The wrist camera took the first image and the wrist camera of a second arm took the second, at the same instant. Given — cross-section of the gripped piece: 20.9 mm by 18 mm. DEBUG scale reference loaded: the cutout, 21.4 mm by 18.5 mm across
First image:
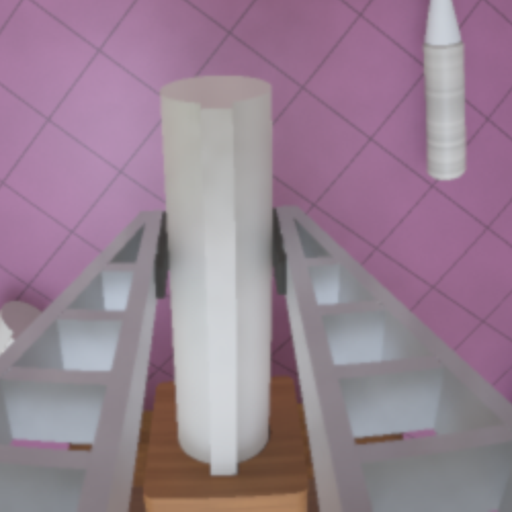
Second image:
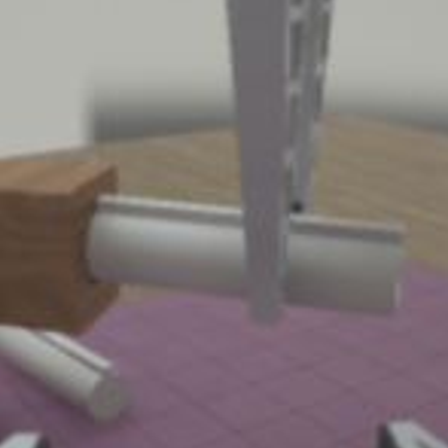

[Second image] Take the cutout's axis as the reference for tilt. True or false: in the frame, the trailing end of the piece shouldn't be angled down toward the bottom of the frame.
True

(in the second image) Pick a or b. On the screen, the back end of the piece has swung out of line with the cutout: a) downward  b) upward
a

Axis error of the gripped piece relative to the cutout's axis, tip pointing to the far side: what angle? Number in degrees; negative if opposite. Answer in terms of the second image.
1.4

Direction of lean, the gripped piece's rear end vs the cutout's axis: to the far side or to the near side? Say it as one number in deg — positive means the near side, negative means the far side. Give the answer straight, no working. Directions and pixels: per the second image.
1.4
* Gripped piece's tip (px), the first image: [223, 434]
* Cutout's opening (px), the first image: [225, 433]
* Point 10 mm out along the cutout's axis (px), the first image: [223, 398]
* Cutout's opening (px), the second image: [98, 247]
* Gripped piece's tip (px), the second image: [100, 244]
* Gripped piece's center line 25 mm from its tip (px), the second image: [197, 255]
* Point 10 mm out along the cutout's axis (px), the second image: [136, 251]
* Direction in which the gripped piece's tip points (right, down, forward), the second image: [-0.94, -0.10, 0.33]
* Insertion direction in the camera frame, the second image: [-0.95, -0.06, 0.30]
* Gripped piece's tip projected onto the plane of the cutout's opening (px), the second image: [98, 243]
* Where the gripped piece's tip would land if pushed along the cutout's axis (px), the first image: [223, 436]
